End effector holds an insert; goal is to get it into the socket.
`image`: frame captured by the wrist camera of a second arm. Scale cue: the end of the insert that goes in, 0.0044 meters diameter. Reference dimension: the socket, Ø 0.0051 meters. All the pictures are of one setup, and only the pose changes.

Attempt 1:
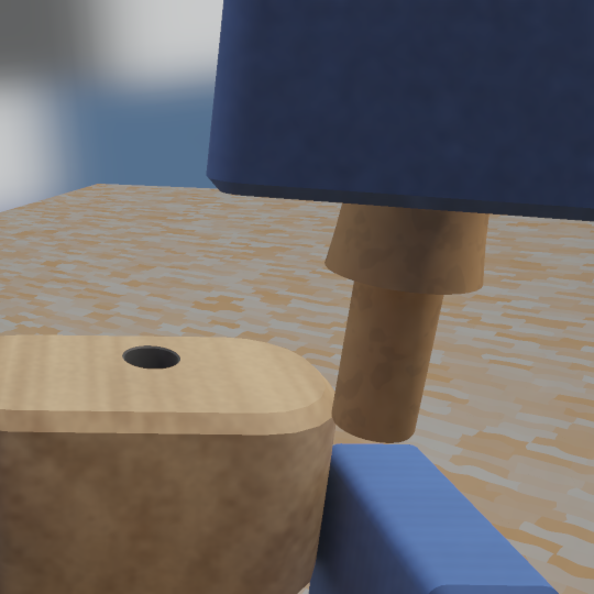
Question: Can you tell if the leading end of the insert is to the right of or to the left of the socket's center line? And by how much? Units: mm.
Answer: 15.5 mm right
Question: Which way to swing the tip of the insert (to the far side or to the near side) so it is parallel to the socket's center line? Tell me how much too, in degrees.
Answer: 1 degree to the far side
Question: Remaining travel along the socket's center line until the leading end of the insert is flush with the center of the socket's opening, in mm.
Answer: 7.2 mm

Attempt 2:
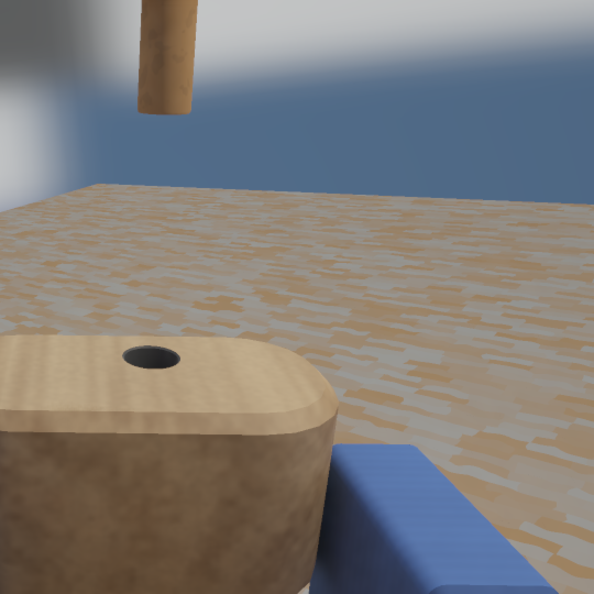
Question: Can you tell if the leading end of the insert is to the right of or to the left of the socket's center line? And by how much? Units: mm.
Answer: 0.0 mm
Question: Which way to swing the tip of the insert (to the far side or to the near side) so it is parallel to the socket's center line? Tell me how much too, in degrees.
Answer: 0 degrees
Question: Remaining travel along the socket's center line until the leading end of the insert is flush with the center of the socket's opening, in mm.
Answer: 22.2 mm

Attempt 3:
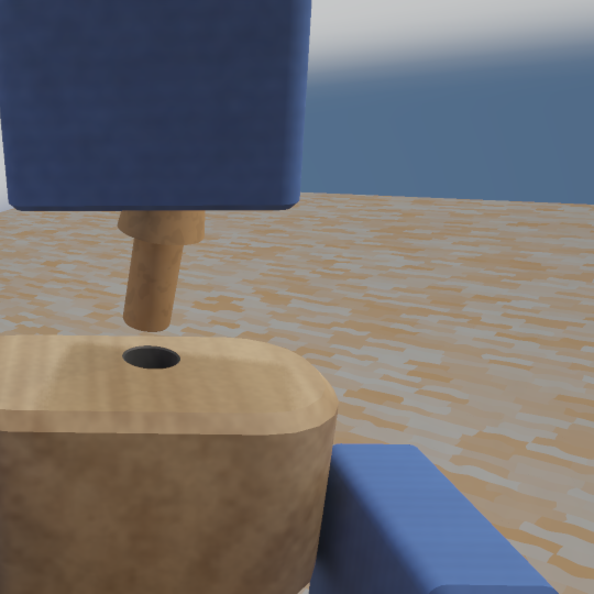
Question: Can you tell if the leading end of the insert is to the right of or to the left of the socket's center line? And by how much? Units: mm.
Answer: 0.6 mm left
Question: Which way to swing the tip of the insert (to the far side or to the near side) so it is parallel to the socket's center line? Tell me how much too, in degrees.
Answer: 4 degrees to the near side
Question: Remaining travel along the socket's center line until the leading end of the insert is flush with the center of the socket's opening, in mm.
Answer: 3.0 mm

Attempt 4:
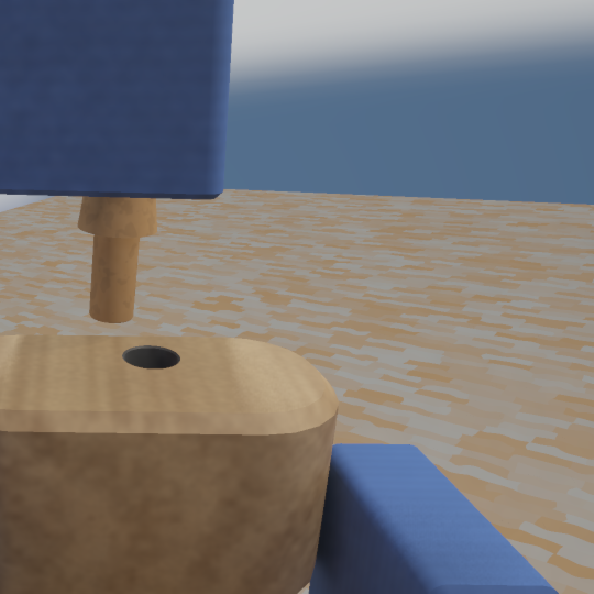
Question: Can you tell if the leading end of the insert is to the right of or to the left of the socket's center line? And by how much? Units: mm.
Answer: 4.0 mm left
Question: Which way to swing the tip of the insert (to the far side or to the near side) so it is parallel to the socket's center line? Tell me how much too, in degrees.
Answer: 0 degrees
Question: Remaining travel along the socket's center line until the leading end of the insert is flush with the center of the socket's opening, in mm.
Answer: 1.8 mm

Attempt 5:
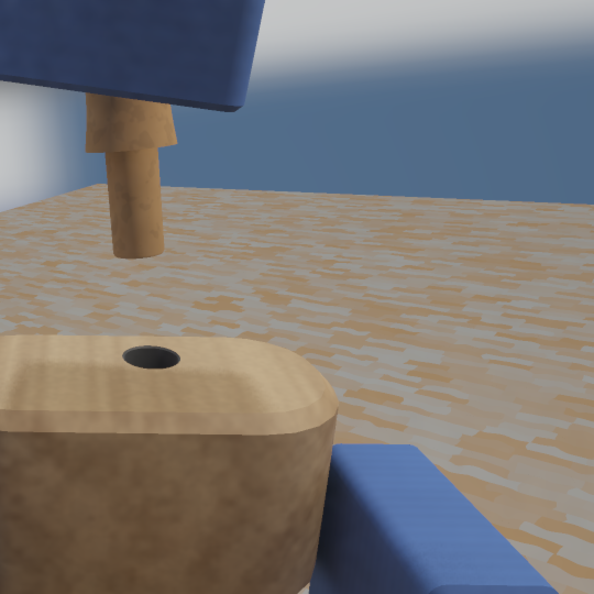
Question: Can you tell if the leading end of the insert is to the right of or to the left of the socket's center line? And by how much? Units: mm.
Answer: 1.5 mm left
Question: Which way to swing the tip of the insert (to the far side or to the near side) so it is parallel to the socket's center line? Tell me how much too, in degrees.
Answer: 4 degrees to the far side
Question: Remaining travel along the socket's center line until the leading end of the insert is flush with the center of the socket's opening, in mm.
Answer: 10.4 mm
